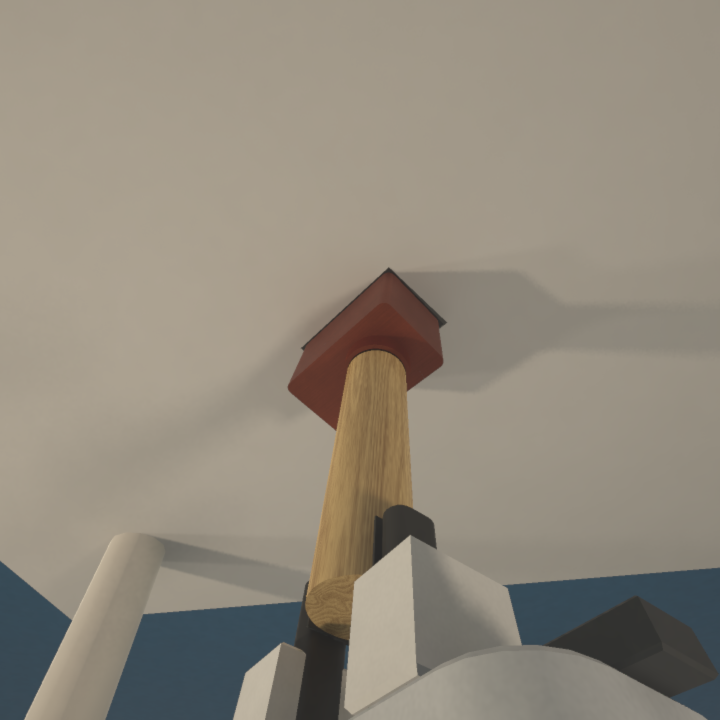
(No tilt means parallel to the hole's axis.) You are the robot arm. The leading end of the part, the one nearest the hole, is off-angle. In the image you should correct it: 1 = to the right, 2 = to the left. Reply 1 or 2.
1
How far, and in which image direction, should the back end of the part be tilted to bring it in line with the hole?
2° to the left
